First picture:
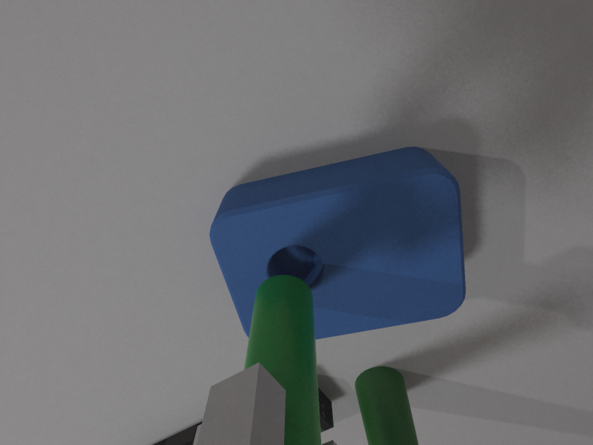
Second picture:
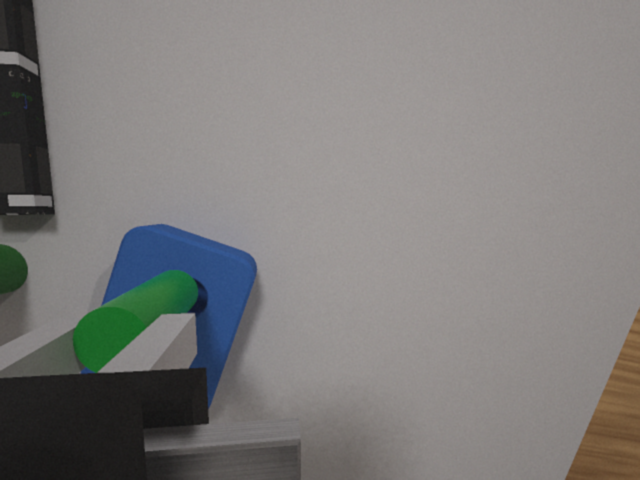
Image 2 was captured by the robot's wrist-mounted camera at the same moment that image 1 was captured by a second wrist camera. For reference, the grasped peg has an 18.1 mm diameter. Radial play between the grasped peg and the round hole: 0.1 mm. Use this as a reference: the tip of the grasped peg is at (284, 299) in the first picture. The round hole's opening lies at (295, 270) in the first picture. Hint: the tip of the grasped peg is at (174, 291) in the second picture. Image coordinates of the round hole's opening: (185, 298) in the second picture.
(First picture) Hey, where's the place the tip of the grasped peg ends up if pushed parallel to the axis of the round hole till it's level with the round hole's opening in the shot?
(285, 280)
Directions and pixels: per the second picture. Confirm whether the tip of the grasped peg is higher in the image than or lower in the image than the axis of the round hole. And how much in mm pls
5 mm higher
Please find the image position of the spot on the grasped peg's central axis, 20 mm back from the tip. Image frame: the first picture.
(281, 345)
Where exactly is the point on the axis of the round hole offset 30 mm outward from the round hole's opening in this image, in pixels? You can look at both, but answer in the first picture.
(295, 333)
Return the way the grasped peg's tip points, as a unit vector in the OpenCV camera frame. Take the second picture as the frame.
[-0.12, -0.13, 0.98]
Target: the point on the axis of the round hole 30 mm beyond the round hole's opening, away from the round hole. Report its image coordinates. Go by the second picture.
(163, 319)
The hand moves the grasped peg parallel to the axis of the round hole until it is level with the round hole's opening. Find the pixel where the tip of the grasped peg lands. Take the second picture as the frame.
(181, 286)
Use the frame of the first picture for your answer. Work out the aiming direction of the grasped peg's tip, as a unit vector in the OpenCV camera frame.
[0.02, -0.44, 0.90]
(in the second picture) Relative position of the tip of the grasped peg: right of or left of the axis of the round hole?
Left
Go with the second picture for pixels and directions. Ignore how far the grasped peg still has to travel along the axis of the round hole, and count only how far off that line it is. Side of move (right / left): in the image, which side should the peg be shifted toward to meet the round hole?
Right
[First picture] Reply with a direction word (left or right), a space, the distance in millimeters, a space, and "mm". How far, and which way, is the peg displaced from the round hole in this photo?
left 3 mm
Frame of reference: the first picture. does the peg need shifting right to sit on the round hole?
yes
